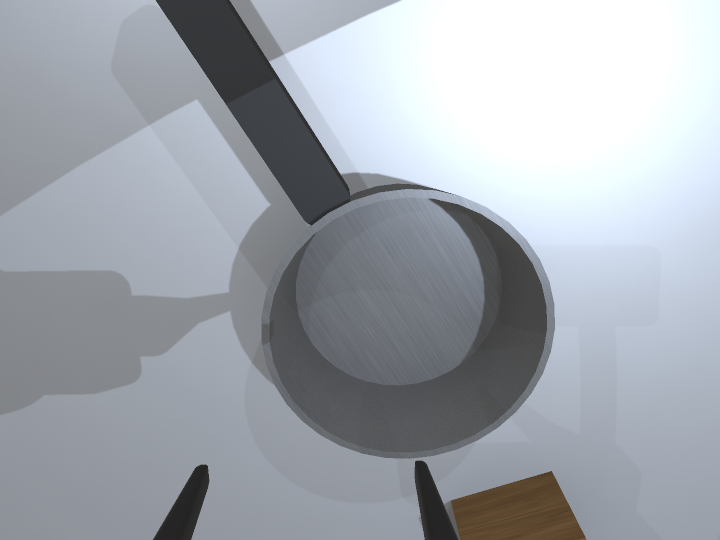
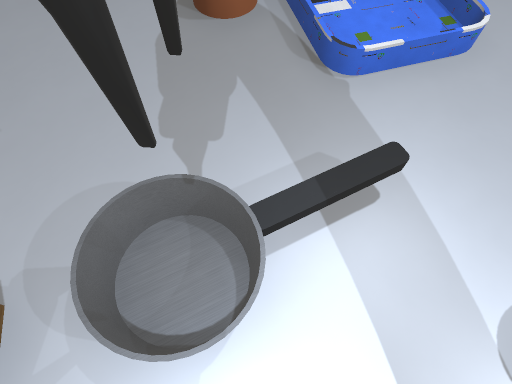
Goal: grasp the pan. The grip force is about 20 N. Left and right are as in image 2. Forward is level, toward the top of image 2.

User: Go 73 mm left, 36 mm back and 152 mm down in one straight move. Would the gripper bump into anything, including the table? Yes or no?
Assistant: Yes
